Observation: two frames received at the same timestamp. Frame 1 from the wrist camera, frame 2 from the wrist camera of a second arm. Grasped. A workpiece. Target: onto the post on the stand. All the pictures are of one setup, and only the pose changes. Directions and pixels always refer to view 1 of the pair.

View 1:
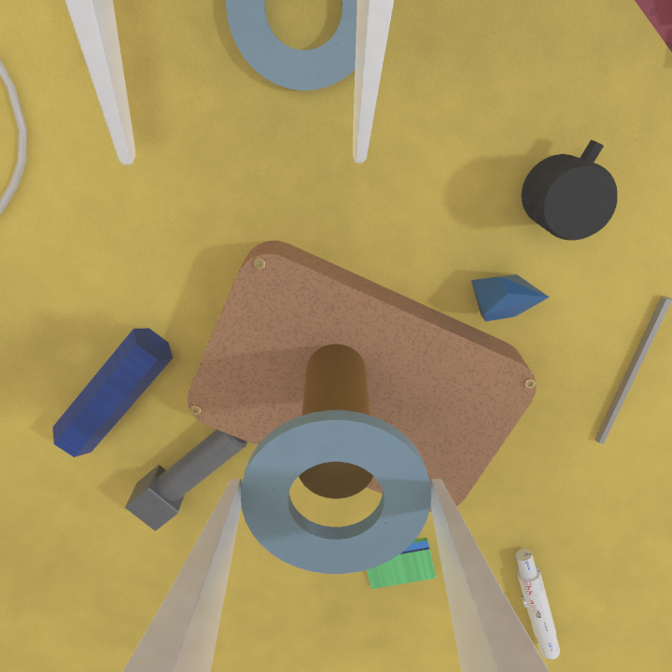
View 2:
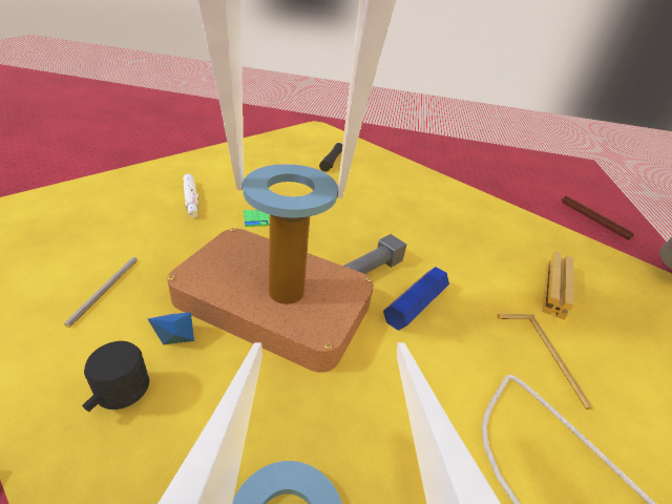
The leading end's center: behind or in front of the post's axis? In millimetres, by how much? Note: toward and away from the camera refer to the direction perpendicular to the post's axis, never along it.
1.2 mm in front

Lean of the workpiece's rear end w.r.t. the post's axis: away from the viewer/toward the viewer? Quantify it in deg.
0°

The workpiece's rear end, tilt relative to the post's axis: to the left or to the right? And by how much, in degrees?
0°

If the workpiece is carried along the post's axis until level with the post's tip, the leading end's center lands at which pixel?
[335, 463]

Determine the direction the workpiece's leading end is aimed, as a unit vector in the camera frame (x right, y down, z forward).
[0.00, -0.40, 0.92]

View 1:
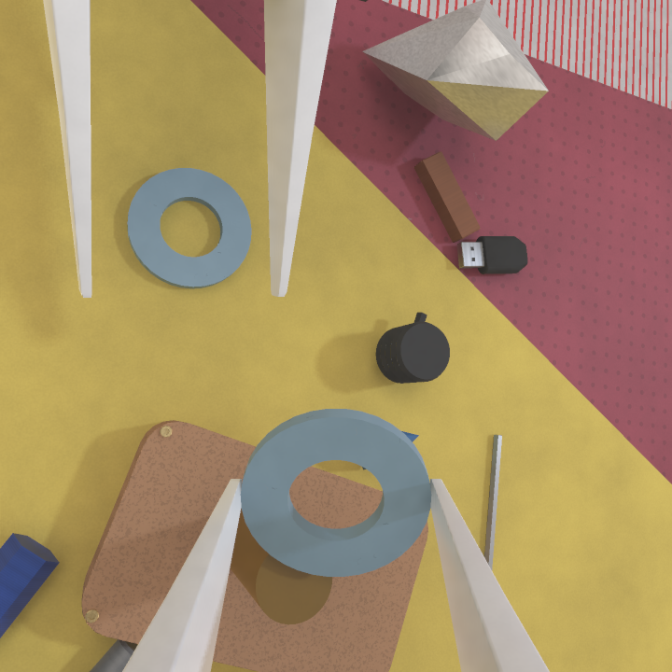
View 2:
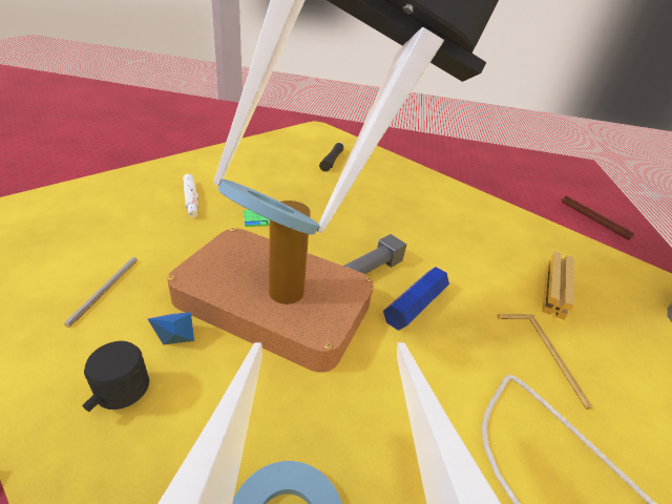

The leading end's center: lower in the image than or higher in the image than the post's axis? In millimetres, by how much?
26.7 mm higher

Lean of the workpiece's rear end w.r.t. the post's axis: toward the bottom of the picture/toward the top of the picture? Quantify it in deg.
27° down

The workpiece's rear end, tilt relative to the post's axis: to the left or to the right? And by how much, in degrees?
19° left

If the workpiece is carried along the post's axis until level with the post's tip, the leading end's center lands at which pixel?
[317, 483]

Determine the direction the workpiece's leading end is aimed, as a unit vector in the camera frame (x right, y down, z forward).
[0.00, -0.36, 0.93]

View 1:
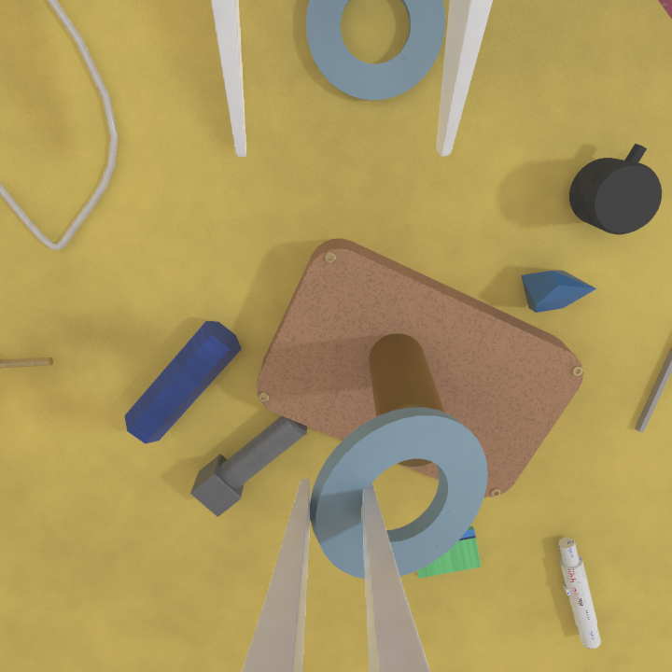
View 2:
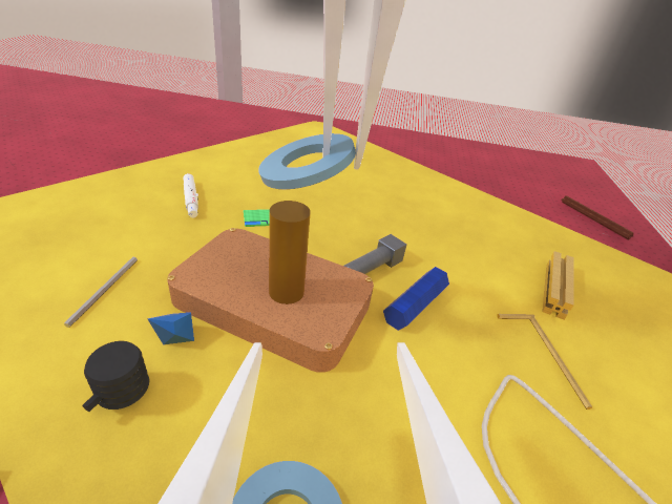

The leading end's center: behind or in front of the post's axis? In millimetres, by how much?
1.7 mm in front

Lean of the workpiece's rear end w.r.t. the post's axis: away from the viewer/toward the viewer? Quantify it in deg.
5° away

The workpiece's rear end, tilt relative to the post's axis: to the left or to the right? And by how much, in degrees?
20° right

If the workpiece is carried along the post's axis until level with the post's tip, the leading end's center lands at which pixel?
[388, 435]

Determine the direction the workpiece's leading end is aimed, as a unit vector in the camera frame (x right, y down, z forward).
[-0.35, -0.34, 0.87]

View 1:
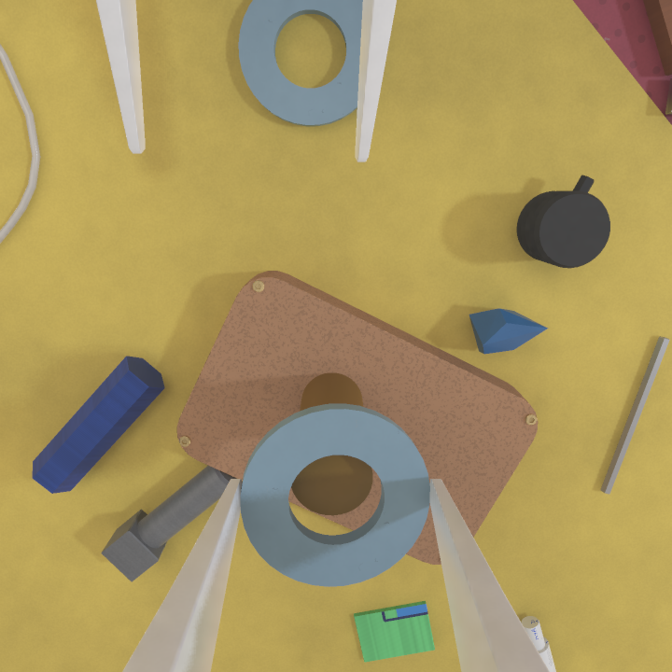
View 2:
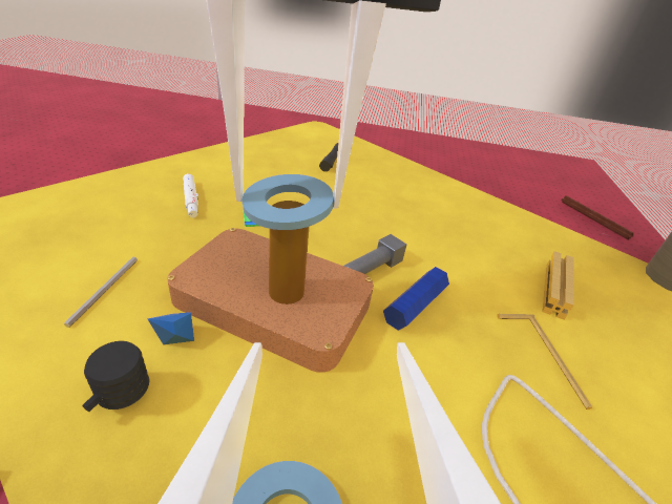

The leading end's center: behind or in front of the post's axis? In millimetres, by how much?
2.7 mm behind

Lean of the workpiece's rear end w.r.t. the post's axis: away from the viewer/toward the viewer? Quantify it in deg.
2° toward

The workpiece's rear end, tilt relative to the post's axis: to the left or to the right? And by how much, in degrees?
5° right

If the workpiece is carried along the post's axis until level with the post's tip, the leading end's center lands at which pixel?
[334, 486]

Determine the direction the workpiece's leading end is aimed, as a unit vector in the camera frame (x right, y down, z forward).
[-0.10, -0.19, 0.98]

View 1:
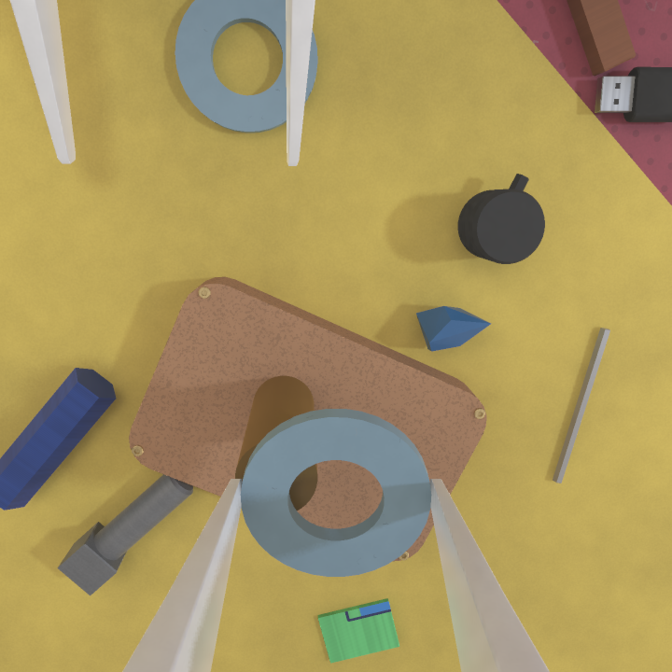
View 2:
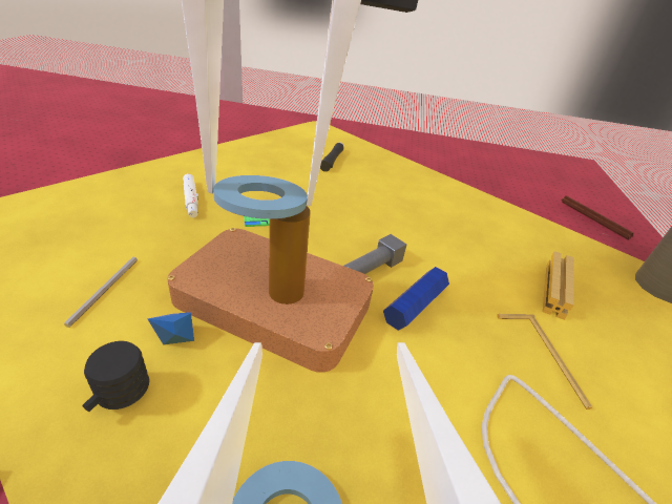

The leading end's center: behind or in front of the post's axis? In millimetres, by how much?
1.3 mm behind

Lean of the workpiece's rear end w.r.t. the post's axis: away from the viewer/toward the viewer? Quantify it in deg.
8° away

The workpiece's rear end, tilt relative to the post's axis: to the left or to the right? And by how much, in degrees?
3° left

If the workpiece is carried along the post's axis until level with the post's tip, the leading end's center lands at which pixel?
[335, 481]

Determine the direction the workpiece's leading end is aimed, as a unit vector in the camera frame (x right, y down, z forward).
[0.00, -0.36, 0.93]
